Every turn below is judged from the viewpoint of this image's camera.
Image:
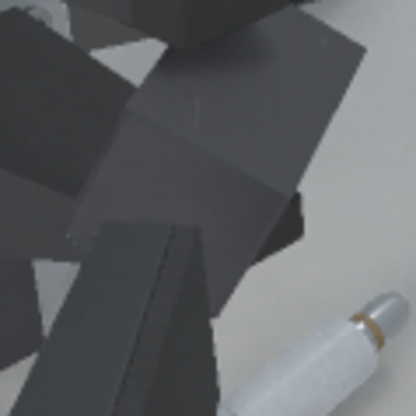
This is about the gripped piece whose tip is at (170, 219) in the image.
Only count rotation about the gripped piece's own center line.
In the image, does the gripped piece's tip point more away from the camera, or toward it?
toward

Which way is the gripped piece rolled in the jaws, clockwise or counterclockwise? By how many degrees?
29° clockwise

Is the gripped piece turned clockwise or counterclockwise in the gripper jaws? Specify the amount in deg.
29° clockwise
